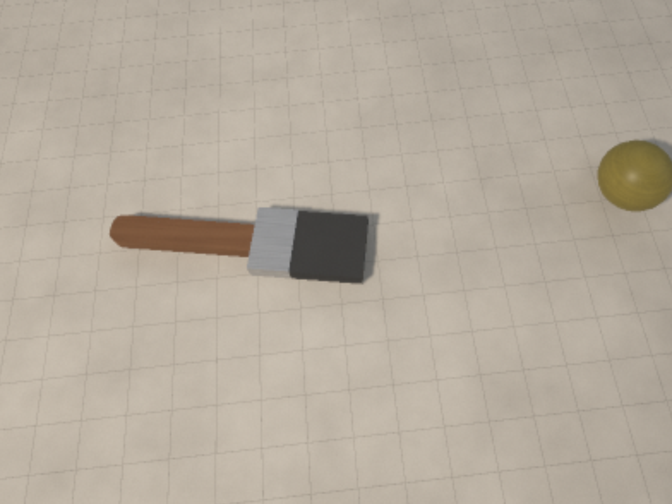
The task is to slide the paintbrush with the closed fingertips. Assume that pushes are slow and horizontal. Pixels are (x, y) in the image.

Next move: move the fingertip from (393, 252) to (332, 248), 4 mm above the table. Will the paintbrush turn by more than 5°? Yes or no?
No
